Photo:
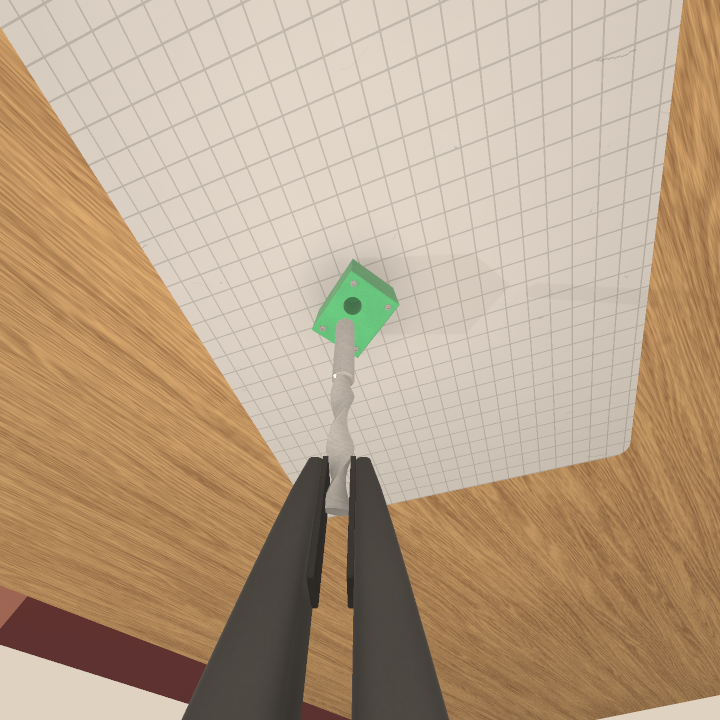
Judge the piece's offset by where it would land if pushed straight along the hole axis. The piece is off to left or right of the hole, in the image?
Left

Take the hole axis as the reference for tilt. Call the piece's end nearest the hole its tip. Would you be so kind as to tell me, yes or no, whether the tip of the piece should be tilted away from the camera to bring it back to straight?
Yes

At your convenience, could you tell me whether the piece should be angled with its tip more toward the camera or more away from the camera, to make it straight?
Away

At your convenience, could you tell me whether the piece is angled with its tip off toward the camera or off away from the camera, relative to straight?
Toward

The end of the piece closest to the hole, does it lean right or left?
It leans left.

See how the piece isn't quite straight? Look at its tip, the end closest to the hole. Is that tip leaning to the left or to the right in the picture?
Left

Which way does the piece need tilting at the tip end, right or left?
Right

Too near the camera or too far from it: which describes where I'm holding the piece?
Too far from it.

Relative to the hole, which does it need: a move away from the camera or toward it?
toward

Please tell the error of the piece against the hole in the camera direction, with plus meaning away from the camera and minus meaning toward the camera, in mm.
+4.6 mm
